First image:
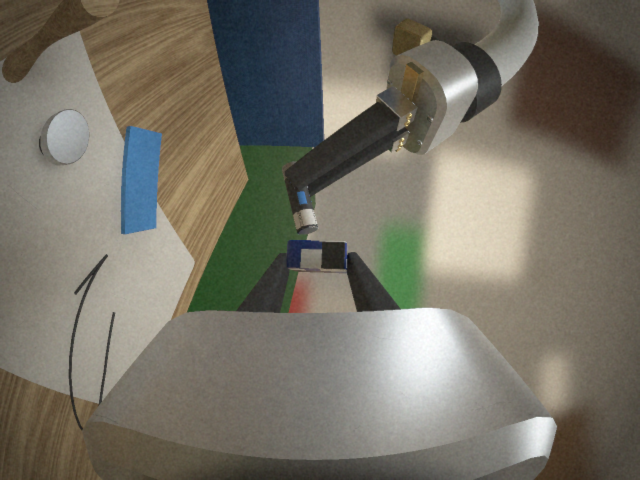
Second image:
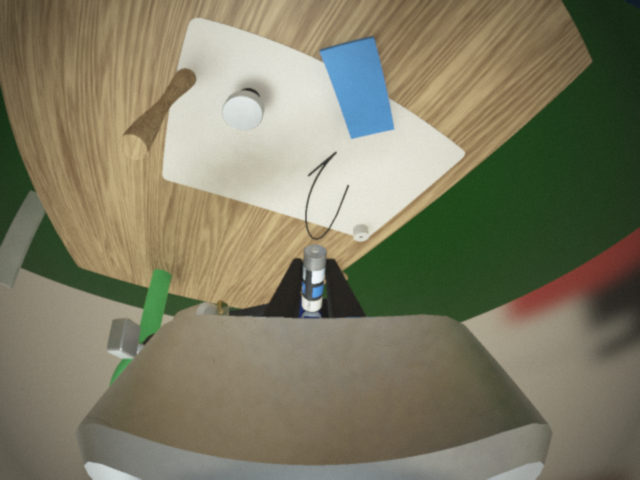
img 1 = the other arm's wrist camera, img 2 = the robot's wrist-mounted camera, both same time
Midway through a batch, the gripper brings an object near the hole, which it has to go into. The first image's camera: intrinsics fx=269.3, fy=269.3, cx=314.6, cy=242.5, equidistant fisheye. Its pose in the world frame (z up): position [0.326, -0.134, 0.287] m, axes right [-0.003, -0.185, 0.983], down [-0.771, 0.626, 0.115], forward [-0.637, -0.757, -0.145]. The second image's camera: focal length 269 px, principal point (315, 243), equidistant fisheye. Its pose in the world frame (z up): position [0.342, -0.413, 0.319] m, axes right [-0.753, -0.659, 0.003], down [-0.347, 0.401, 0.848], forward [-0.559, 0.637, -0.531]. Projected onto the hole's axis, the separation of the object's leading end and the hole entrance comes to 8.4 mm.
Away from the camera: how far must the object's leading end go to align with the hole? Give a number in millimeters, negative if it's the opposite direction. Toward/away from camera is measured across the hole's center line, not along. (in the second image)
-5.1
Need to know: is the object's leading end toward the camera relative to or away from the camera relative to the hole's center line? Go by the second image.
Away
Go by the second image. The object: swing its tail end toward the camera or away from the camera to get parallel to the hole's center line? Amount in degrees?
17° toward
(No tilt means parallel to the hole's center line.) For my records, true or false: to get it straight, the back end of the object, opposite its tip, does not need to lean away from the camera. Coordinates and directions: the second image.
True
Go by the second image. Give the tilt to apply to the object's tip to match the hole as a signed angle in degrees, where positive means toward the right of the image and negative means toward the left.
+3°
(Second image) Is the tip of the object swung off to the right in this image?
No.
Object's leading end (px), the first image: (307, 231)
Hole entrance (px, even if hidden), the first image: (315, 243)
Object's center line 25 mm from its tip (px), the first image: (299, 197)
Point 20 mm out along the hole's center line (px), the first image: (316, 213)
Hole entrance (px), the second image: (311, 316)
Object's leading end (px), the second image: (311, 305)
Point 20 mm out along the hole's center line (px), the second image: (311, 305)
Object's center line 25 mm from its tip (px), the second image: (313, 280)
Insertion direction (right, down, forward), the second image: [-0.01, 0.61, 0.79]
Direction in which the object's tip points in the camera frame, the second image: [-0.05, 0.82, 0.58]
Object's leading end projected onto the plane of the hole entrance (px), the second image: (311, 310)
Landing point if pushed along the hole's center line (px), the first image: (307, 243)
